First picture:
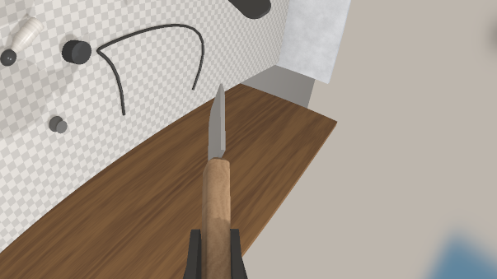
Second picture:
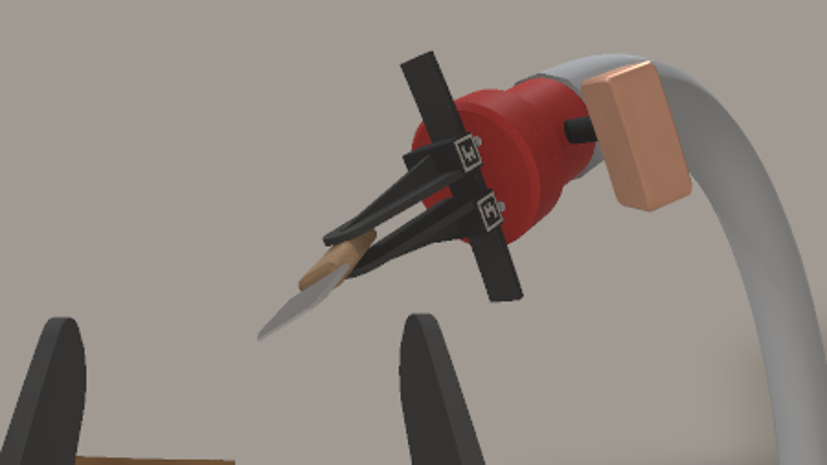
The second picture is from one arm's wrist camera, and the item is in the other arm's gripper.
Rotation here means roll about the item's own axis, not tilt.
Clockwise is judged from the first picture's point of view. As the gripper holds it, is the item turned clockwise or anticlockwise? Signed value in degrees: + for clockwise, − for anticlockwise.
13.7
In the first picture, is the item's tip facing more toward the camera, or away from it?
away
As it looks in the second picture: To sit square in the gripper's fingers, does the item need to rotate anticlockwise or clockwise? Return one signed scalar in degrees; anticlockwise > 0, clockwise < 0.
-13.7
